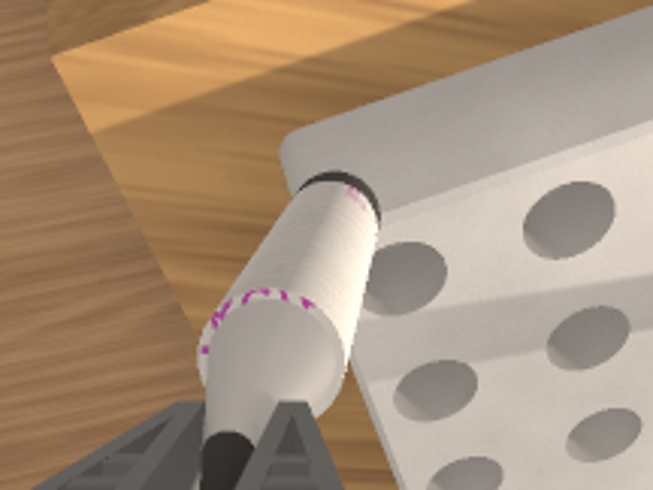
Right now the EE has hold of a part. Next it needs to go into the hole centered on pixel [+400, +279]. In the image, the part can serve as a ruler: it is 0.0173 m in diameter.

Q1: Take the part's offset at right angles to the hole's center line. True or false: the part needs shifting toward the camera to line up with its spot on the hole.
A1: False
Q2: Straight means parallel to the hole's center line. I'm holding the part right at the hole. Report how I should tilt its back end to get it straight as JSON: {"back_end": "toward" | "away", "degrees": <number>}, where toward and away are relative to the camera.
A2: {"back_end": "away", "degrees": 31}
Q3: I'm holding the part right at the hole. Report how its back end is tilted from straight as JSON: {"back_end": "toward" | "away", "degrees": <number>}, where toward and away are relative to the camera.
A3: {"back_end": "toward", "degrees": 31}
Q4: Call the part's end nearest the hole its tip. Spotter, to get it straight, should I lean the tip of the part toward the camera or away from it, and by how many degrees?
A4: Toward the camera, 31°
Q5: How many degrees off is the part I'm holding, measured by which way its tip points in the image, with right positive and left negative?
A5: 7°
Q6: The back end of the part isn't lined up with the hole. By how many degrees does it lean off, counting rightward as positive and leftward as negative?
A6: -7°
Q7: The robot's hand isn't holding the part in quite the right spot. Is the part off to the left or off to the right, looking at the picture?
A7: It's off to the left.
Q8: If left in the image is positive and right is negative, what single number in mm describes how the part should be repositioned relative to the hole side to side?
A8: -7.9 mm
